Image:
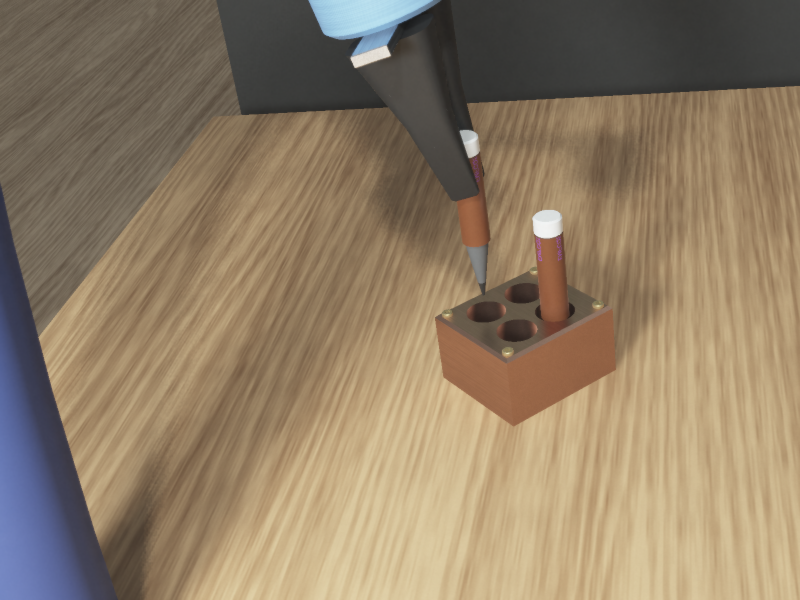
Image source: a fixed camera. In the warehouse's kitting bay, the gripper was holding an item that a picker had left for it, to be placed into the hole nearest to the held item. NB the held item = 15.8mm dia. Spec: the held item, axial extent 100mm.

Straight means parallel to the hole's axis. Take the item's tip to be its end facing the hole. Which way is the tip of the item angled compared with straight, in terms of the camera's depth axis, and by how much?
Away from the camera, 3°

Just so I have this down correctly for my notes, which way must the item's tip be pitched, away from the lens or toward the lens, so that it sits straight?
Toward
